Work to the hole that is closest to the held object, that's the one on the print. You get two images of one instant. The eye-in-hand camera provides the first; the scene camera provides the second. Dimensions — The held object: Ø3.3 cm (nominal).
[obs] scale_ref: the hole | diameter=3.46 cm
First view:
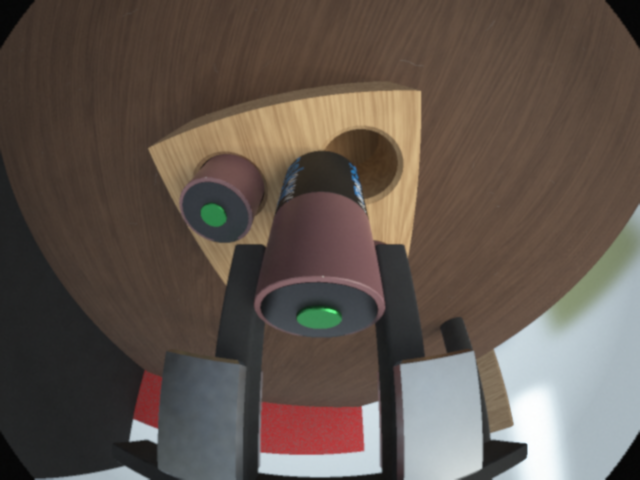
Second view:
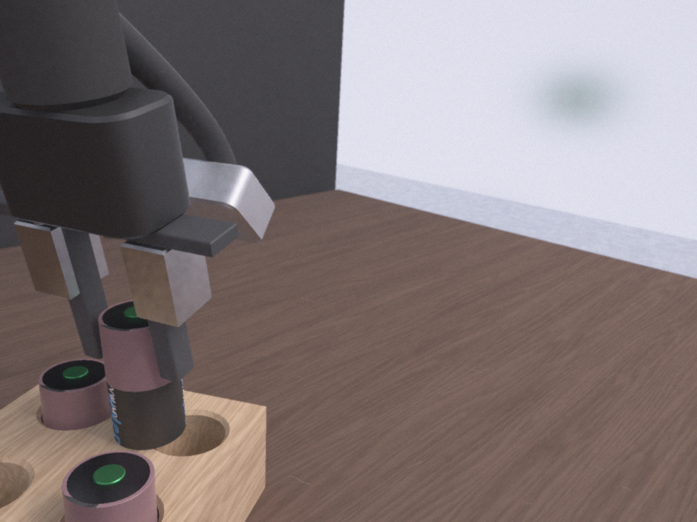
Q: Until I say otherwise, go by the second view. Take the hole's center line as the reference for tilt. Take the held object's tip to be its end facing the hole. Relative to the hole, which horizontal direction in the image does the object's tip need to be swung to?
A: Left
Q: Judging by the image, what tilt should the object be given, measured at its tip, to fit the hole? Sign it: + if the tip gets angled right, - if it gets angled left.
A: -3°
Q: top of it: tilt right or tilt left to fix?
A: right
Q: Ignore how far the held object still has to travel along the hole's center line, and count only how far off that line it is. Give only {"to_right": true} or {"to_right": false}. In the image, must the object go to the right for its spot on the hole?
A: {"to_right": true}
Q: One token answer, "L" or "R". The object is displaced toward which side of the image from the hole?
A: L
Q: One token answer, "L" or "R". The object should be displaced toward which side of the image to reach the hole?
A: R
